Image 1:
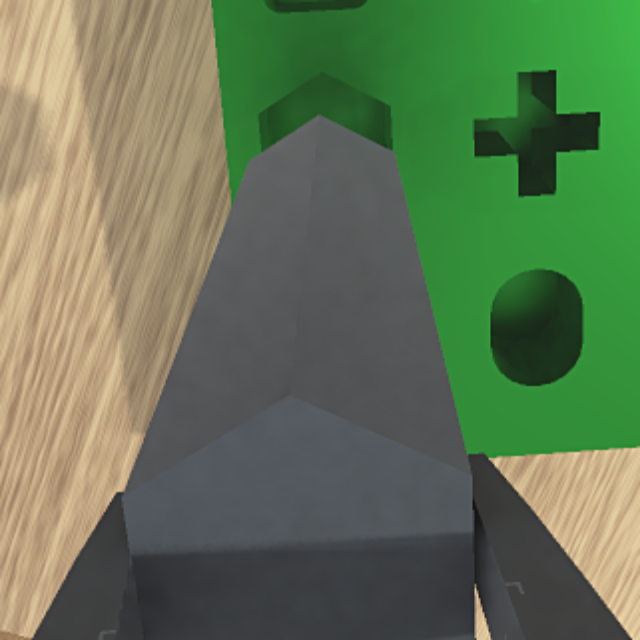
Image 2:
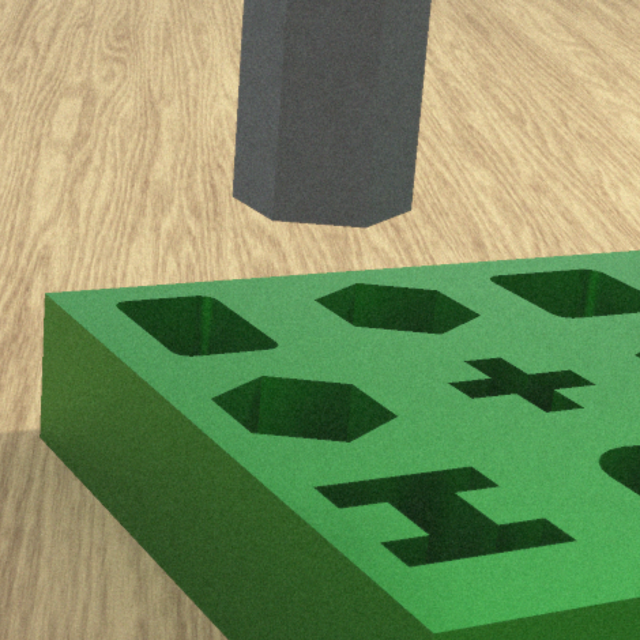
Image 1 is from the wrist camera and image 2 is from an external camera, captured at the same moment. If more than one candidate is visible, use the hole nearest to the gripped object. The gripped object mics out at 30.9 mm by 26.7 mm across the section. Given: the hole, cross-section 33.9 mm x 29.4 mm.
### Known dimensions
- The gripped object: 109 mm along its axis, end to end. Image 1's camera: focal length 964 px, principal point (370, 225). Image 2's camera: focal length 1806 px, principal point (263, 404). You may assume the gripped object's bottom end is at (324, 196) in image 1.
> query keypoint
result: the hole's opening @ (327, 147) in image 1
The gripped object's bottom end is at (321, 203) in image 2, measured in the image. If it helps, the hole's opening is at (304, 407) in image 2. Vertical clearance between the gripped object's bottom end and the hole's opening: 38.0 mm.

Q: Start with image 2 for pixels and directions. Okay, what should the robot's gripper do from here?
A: Shift the gripped object 1 mm farther from the camera. Then slide it straight in.
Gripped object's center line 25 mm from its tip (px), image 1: (322, 238)
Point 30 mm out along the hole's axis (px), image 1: (327, 181)
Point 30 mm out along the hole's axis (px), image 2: (318, 246)
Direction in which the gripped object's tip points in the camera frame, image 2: [-0.06, 0.93, 0.36]
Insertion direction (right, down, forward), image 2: [-0.08, 0.93, 0.36]
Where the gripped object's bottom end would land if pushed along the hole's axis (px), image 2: (303, 409)
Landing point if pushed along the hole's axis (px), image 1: (324, 151)
